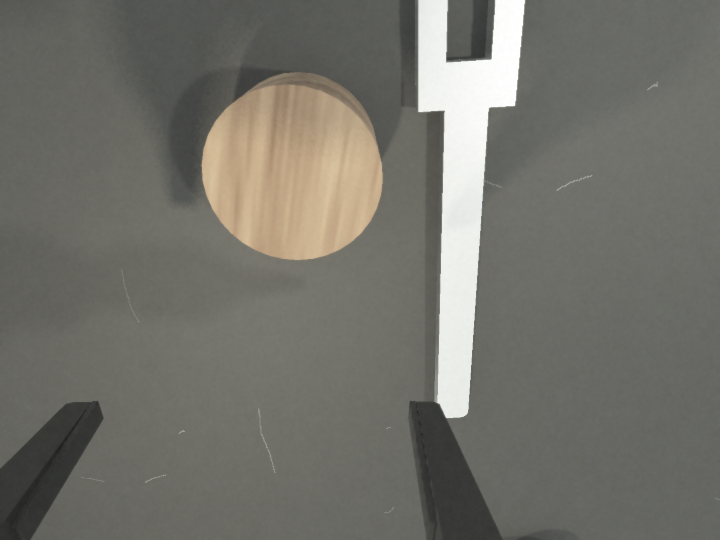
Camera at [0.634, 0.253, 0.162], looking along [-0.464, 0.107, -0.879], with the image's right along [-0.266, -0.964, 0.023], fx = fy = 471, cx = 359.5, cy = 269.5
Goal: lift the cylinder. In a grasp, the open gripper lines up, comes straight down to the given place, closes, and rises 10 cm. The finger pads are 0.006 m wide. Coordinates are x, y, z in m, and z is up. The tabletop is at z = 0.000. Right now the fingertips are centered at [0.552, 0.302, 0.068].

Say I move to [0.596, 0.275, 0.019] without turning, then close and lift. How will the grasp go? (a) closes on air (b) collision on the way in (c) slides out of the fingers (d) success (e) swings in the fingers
d
